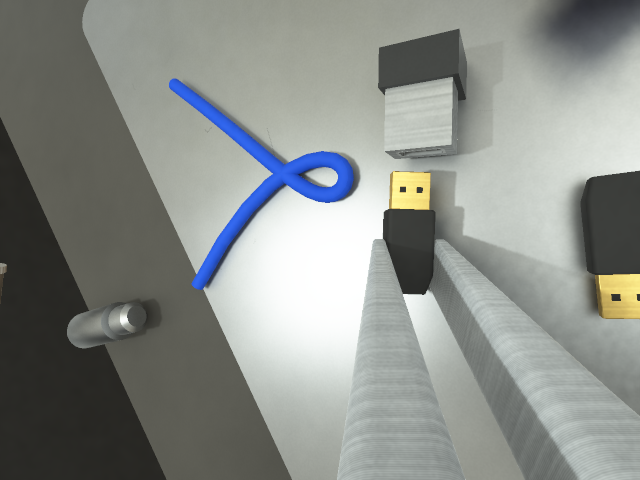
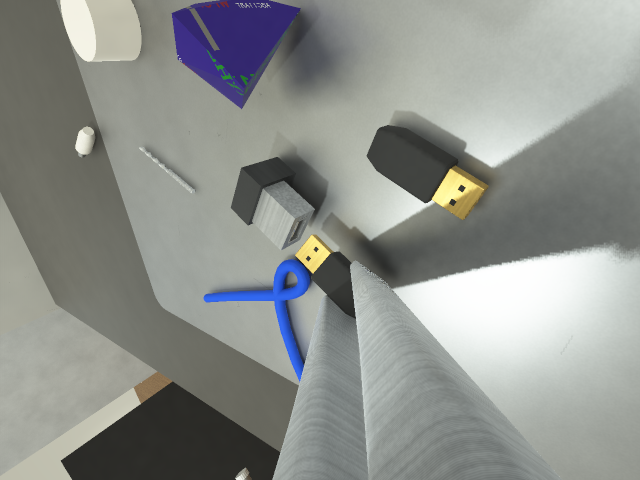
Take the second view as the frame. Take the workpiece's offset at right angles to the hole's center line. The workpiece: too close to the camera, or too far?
Too far
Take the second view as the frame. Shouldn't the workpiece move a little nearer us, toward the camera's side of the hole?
Yes
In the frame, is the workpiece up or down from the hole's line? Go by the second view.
It's down from the line in the frame.
